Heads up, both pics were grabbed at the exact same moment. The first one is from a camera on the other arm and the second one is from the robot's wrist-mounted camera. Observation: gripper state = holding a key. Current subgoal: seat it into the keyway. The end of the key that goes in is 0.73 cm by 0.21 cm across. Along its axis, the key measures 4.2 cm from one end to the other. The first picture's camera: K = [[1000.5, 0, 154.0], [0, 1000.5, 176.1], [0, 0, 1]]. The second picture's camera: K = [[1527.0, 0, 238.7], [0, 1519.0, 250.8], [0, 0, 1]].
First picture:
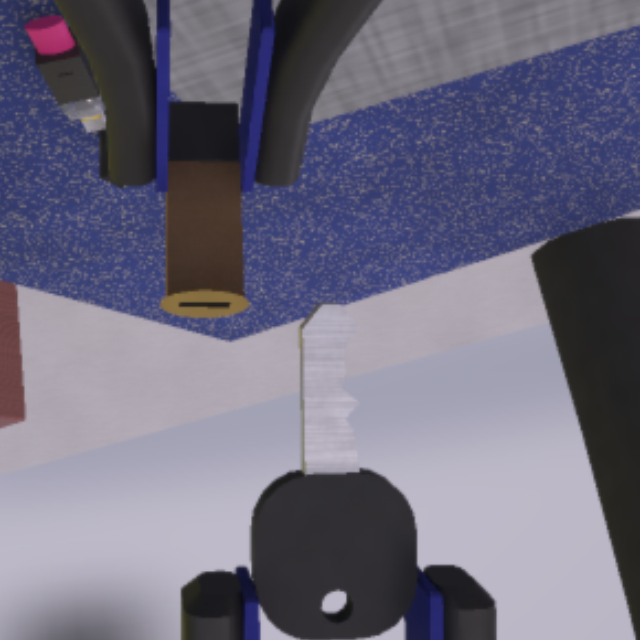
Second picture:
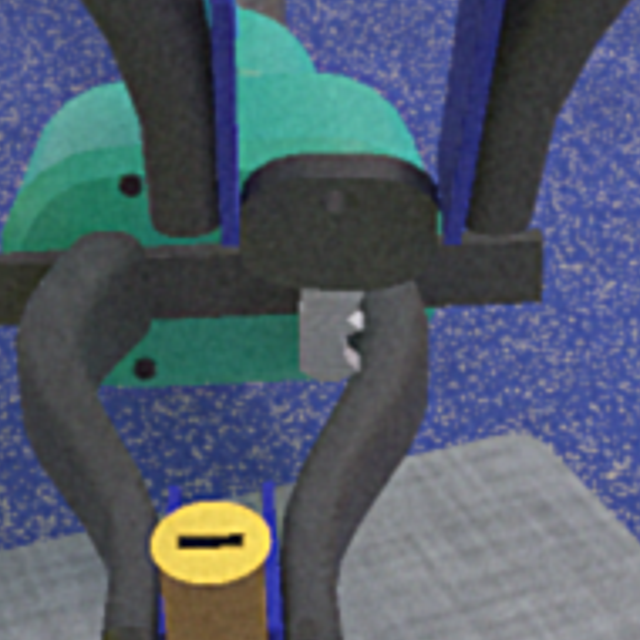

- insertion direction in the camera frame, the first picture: [0.01, -0.91, 0.42]
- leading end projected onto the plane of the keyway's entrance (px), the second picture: (329, 417)
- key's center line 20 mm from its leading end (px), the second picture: (334, 284)
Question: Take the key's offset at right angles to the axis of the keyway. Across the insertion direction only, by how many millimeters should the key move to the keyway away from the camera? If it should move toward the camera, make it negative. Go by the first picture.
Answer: +19.6 mm
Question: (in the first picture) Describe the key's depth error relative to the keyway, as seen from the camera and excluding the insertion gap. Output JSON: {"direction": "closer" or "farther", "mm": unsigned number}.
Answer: {"direction": "closer", "mm": 19.6}
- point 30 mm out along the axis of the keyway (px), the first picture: (207, 516)
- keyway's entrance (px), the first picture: (204, 304)
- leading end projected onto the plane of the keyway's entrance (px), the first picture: (325, 254)
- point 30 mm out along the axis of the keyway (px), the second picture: (193, 320)
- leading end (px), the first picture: (328, 303)
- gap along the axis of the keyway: 6.6 mm
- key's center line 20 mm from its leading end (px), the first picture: (331, 462)
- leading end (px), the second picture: (328, 374)
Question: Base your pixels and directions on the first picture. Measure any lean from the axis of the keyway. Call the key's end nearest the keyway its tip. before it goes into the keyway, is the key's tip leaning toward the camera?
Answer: yes
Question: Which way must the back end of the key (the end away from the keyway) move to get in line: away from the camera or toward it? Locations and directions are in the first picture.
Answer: Toward it
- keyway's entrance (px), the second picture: (210, 541)
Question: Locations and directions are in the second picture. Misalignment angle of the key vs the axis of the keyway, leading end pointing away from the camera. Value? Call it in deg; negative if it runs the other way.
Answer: 24
